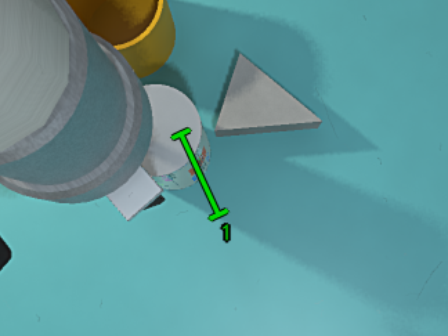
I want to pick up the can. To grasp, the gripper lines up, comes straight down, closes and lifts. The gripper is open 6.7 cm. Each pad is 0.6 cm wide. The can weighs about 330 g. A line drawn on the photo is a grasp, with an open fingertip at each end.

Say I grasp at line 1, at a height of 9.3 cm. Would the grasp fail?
Yes.
